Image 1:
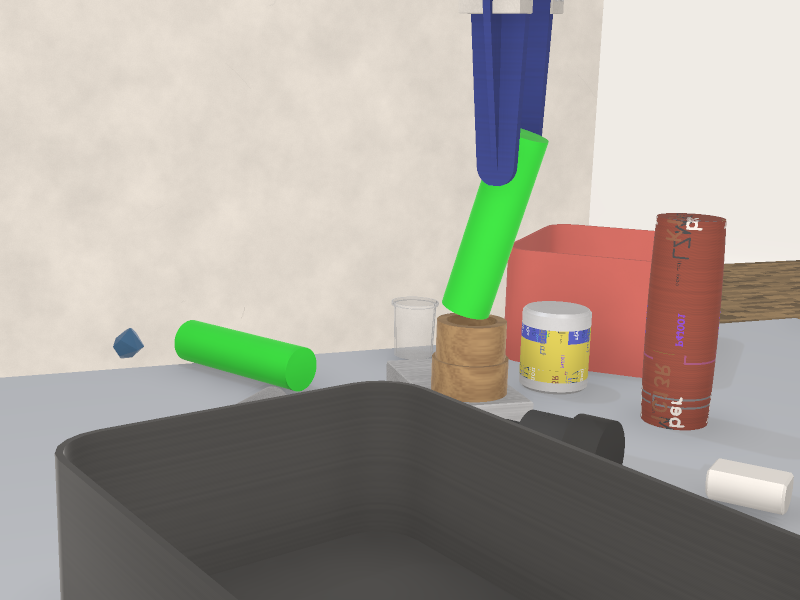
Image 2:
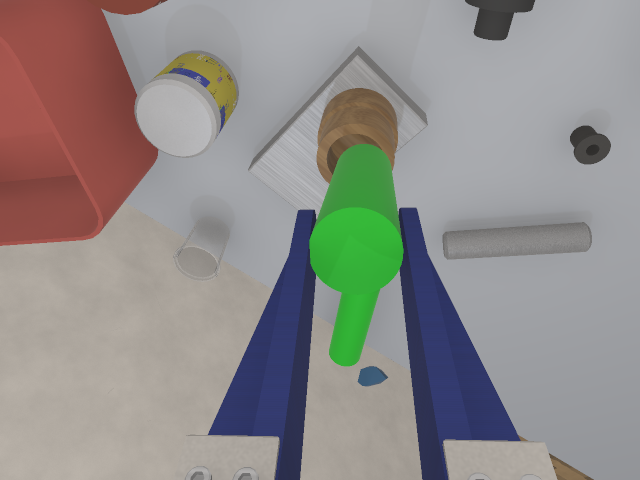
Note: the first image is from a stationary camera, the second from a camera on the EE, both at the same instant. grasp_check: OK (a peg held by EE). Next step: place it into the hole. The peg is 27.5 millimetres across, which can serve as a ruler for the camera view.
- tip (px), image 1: (465, 308)
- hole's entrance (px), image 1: (472, 320)
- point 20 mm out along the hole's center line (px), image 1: (473, 285)
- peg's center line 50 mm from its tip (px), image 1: (493, 225)
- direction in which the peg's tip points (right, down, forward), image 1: [-0.28, 0.90, 0.34]
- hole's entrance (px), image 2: (355, 160)
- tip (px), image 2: (363, 171)
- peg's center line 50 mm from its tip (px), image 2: (360, 201)
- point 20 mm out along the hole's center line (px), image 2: (353, 181)
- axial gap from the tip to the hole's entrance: 7.2 mm
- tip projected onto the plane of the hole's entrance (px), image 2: (364, 164)
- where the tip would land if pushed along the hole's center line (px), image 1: (464, 320)
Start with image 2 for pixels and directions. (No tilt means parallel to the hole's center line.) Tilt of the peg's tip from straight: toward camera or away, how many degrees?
Away, 17°
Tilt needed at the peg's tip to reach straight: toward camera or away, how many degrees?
Toward, 17°
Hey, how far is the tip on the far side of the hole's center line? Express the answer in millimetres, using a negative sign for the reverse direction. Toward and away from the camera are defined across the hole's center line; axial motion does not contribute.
2.0
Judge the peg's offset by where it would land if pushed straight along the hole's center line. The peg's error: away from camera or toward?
Away from the camera.
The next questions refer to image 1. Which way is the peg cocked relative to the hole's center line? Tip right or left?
left
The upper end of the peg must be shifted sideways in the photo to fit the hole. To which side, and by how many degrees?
Left, 15°
